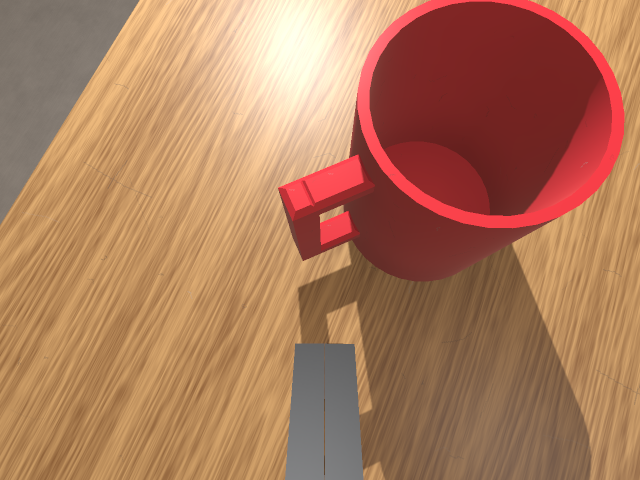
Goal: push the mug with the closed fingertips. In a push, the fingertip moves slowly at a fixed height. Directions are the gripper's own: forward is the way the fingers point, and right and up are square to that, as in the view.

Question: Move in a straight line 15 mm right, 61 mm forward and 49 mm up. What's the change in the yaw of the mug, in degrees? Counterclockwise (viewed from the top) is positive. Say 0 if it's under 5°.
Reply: -30

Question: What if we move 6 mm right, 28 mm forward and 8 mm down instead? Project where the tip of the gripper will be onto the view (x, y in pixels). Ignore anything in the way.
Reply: [341, 313]

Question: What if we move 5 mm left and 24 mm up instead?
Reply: [307, 309]

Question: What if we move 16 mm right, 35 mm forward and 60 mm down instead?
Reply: [359, 380]

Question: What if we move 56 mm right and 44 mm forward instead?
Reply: [468, 269]
